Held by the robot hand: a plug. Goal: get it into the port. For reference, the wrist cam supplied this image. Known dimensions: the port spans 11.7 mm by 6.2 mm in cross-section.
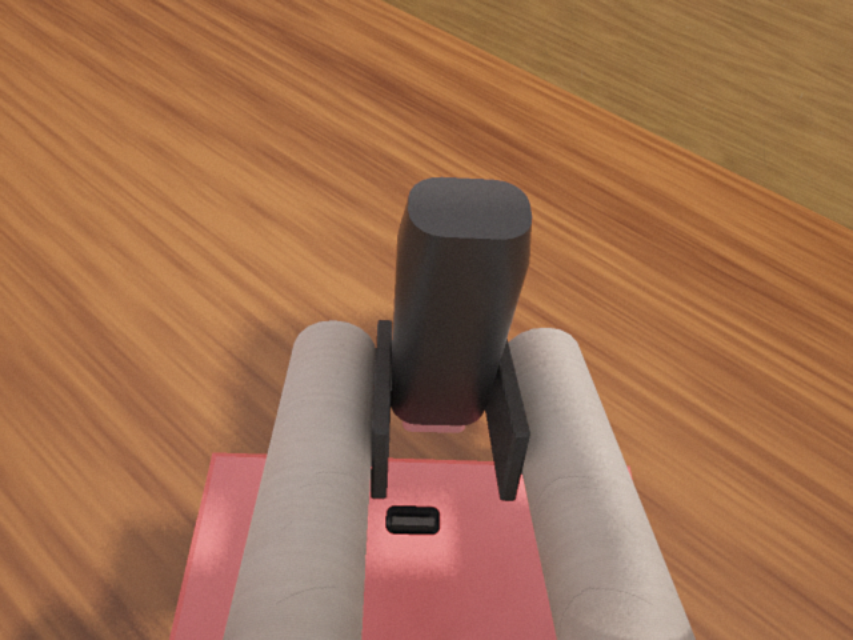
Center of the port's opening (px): (413,520)
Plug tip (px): (433,418)
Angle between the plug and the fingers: 72°
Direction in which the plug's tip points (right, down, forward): [-0.07, 0.61, 0.79]
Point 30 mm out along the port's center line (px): (419,464)
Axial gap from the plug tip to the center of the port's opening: 34.6 mm
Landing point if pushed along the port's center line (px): (423,490)
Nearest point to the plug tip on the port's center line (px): (420,454)

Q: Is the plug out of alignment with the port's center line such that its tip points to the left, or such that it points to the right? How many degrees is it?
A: 1° left

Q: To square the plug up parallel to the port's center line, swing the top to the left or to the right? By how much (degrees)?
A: 1° left

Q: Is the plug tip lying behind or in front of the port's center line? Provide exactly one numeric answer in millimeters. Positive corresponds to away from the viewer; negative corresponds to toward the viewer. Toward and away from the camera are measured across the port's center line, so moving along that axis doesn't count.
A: 6.8

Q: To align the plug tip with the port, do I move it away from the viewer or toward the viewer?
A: Toward

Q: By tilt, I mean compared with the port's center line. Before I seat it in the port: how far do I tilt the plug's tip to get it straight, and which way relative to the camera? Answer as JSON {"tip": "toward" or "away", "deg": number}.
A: {"tip": "away", "deg": 2}

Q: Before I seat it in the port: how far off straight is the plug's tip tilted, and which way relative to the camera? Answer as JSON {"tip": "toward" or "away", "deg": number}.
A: {"tip": "toward", "deg": 2}

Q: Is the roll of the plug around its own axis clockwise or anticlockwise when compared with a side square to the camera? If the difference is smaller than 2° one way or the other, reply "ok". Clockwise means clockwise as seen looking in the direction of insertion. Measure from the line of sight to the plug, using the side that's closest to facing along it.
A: Anticlockwise
